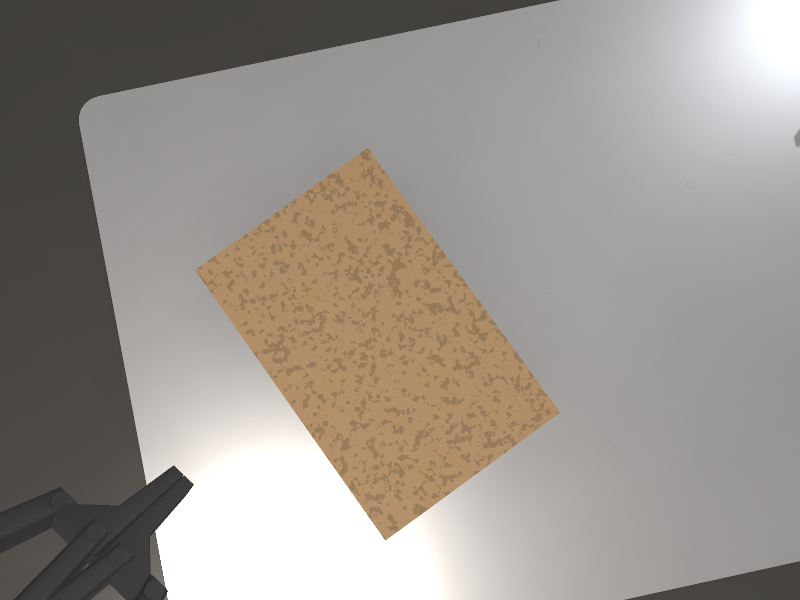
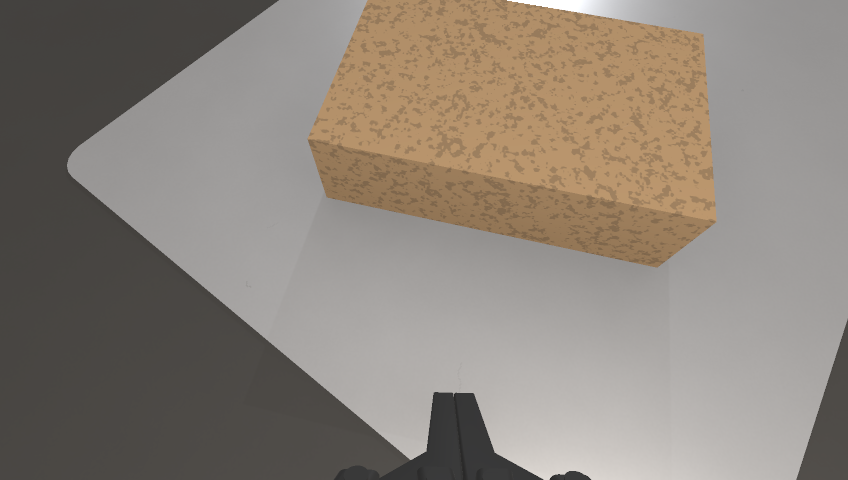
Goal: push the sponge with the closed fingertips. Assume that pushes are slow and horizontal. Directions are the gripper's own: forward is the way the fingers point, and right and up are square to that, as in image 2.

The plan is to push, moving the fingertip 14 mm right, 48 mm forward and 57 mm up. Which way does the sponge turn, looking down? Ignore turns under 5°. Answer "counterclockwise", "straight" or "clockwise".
straight
